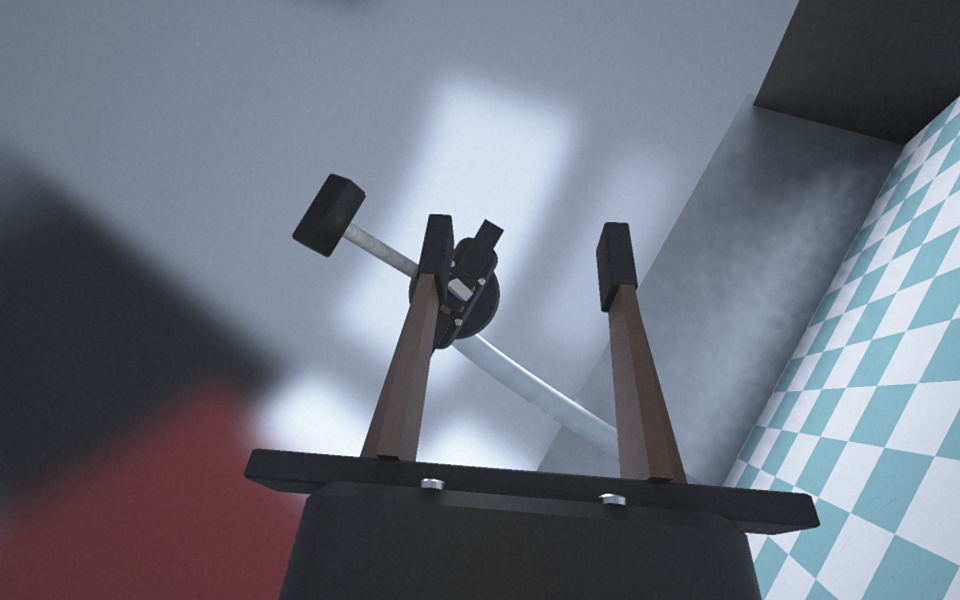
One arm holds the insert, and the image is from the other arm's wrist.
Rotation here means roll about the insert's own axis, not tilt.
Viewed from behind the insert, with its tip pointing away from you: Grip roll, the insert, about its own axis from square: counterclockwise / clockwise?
Counterclockwise
